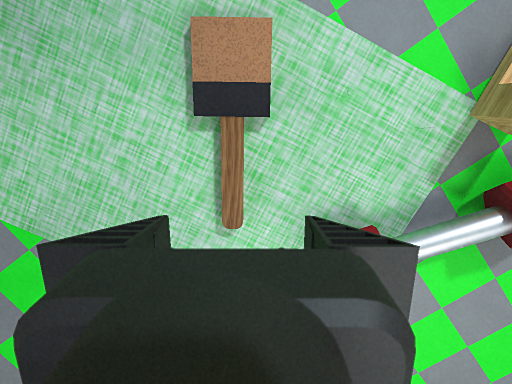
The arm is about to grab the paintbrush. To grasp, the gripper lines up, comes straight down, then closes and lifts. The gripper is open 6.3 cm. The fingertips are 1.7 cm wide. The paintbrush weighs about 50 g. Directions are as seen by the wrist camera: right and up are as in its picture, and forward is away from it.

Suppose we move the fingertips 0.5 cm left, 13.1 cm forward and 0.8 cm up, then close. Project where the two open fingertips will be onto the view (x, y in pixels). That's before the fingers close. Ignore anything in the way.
(204, 204) and (276, 204)

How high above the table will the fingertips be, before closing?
0.5 cm

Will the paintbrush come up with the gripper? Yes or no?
Yes

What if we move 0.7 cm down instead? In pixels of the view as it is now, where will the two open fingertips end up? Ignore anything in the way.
(169, 246) and (304, 246)

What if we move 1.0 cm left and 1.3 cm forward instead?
(157, 228) and (281, 229)

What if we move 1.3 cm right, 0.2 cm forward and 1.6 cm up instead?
(198, 197) and (331, 197)

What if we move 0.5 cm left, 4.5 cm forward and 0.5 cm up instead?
(181, 214) and (284, 215)

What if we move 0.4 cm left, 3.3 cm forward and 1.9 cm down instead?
(178, 257) and (288, 258)

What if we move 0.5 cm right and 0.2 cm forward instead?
(181, 231) and (314, 232)

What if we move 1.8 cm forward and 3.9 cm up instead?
(179, 154) and (299, 154)

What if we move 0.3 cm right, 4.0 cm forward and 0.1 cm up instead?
(192, 222) and (298, 222)
